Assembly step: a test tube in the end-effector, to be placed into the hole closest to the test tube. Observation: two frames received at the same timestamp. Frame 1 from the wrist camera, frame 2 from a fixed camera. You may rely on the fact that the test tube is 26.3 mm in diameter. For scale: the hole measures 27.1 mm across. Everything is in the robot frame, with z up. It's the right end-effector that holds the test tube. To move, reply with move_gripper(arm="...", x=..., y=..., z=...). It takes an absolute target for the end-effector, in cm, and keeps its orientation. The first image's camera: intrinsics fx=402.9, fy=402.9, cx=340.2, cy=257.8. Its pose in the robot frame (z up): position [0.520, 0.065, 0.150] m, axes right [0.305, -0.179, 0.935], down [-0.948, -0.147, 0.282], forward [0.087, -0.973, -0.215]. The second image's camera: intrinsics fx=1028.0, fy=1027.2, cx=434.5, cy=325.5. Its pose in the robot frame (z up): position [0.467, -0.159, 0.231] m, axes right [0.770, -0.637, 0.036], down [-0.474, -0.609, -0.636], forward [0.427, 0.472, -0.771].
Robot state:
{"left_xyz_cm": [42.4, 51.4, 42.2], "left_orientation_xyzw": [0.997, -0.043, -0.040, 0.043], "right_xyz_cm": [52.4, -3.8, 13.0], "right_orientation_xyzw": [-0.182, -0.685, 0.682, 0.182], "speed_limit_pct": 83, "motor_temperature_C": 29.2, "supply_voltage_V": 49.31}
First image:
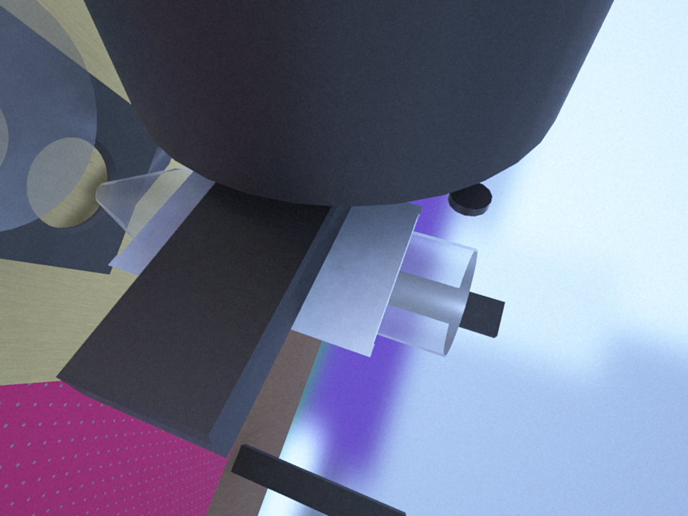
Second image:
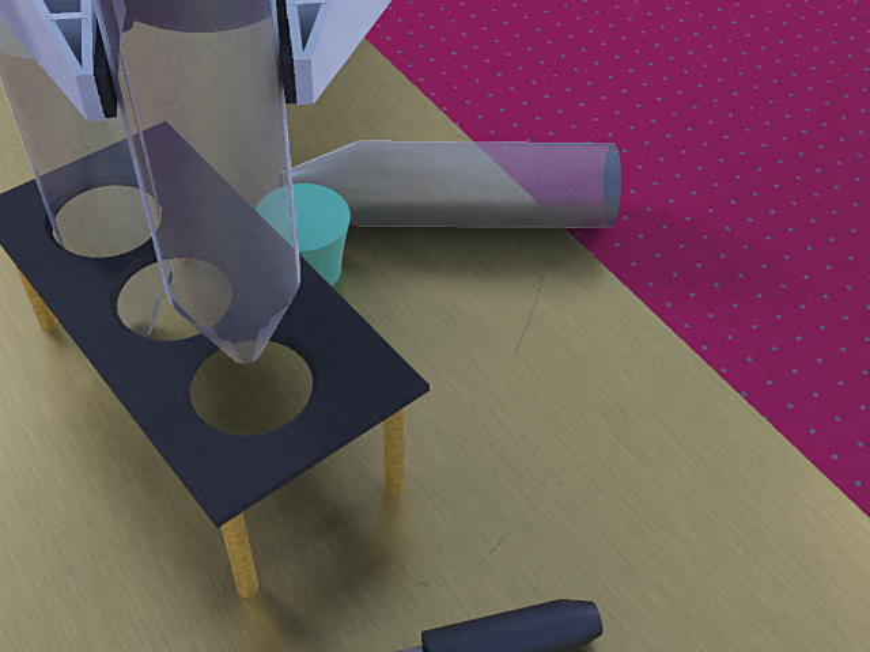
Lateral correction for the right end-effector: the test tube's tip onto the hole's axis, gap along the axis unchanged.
move_gripper(arm="right", x=52.4, y=-3.8, z=13.0)
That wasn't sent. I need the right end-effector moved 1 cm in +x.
move_gripper(arm="right", x=53.4, y=-3.8, z=13.0)
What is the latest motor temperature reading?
29.2 C
